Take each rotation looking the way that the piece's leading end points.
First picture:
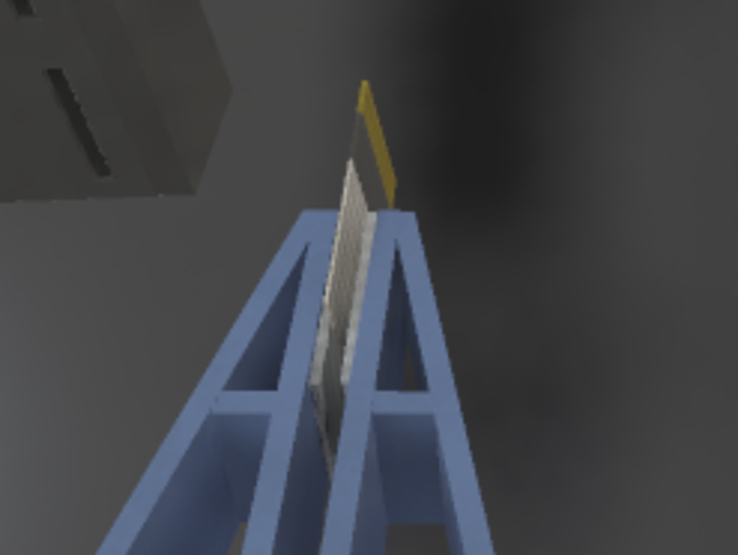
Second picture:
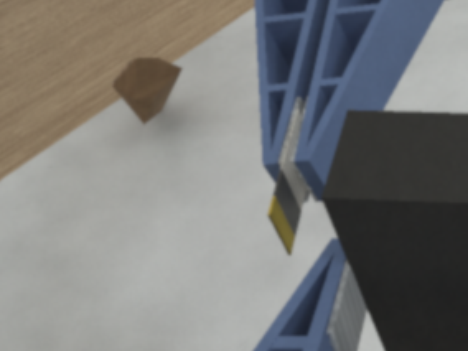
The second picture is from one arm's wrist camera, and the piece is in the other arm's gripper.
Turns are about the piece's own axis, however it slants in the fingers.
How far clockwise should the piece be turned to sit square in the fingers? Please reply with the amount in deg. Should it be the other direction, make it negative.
7
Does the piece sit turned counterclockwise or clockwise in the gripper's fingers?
Counterclockwise
